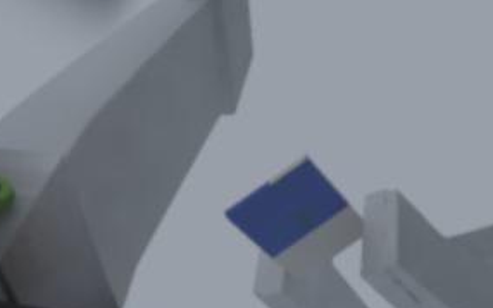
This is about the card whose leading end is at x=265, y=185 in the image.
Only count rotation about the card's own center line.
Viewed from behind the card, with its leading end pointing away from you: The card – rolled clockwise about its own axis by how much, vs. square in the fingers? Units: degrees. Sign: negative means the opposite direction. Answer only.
27
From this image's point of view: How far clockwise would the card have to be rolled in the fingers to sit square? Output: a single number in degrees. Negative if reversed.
27
